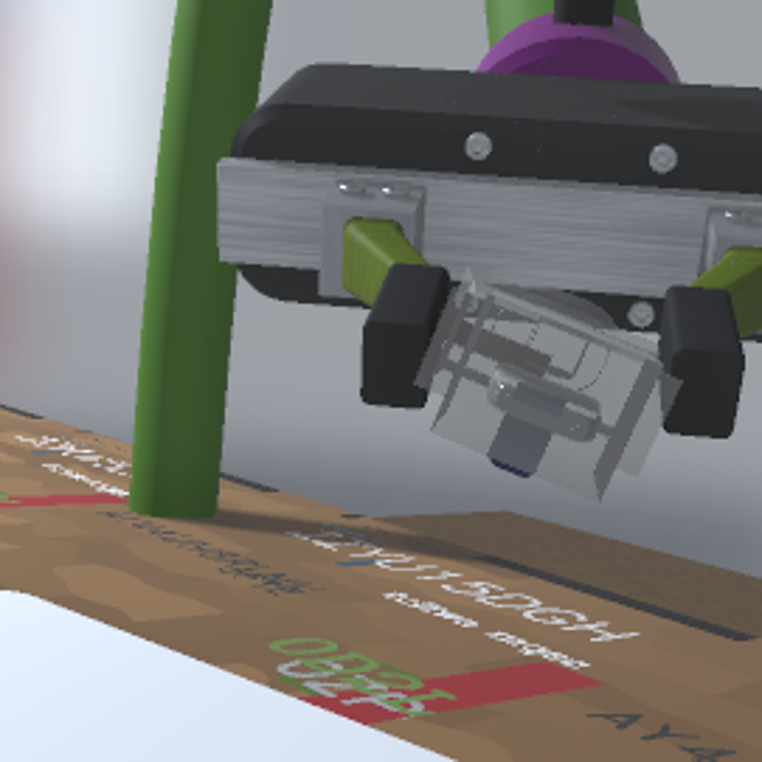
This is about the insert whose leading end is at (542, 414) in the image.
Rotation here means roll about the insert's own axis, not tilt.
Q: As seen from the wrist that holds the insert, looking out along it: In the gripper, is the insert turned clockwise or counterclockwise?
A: counterclockwise

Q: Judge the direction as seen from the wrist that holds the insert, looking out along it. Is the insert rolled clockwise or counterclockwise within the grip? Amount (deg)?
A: counterclockwise, 18 degrees

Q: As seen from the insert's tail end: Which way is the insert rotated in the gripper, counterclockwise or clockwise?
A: counterclockwise
